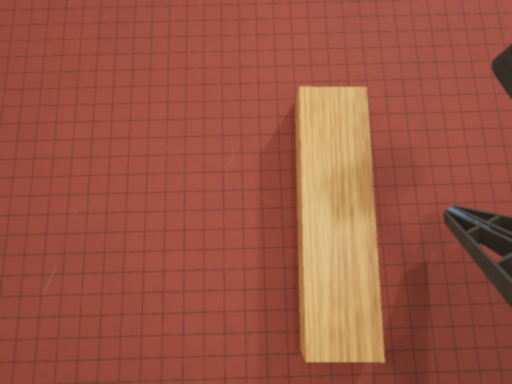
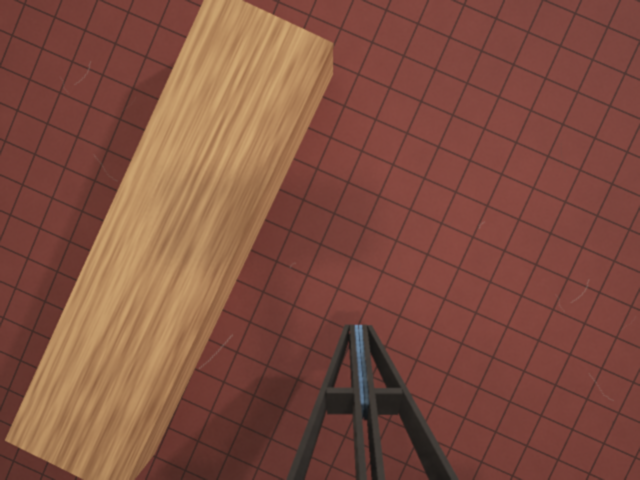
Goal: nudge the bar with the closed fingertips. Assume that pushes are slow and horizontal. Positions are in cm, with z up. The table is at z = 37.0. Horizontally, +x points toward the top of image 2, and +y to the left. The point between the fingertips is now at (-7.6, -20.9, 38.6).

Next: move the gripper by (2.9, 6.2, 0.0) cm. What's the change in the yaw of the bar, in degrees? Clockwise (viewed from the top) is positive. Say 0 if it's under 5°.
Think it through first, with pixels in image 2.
The push goes from (357, 333) to (167, 244).
In image 2, it goes mostly left.
The center of mass is at (179, 245). Projected to the push's height, it's at (172, 246).
The push's line passes through the center of mass.
Pushing left, through the center of mass, slides it with almost no turn.
Answer: 0
